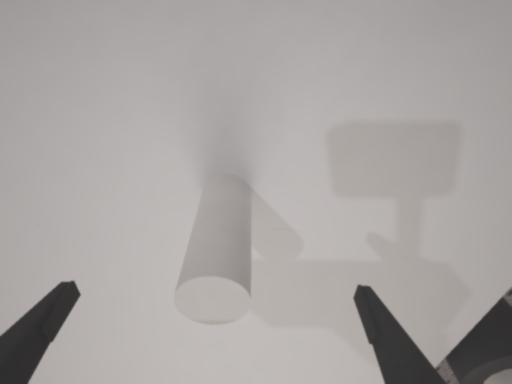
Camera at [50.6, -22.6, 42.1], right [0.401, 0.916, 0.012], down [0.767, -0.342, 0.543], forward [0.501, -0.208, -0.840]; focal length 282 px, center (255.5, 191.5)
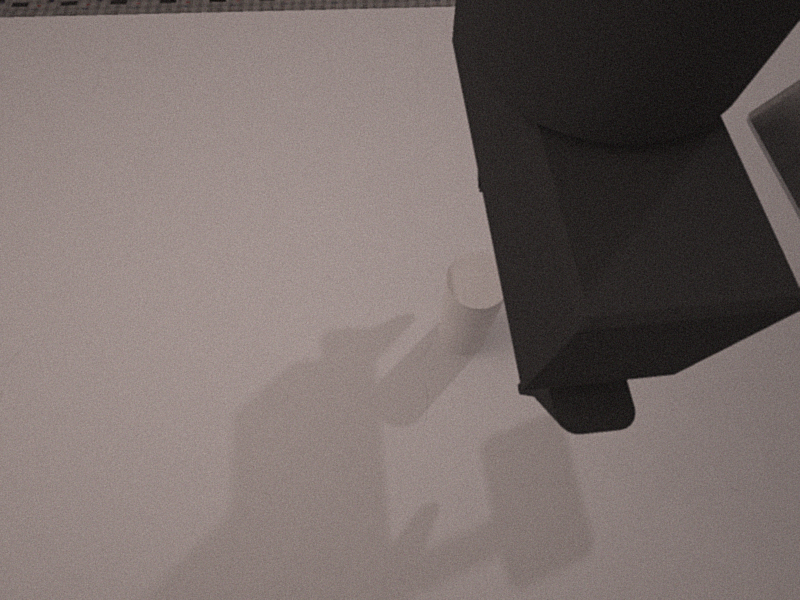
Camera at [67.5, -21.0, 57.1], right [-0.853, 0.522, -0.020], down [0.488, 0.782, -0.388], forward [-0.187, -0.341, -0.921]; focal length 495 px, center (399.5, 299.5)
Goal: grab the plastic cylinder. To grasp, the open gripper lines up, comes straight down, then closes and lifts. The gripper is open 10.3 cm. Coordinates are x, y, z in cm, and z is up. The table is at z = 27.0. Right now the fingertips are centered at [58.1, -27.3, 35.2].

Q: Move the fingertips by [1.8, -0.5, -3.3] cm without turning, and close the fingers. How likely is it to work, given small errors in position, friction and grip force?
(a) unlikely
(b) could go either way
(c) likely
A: b

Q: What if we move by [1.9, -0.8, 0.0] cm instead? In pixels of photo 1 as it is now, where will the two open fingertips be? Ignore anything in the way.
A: [96, 321] and [346, 323]

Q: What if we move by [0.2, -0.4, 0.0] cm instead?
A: [73, 293] and [345, 297]

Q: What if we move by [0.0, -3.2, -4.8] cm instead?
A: [77, 229] and [269, 233]

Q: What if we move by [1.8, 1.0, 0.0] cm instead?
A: [130, 308] and [388, 311]
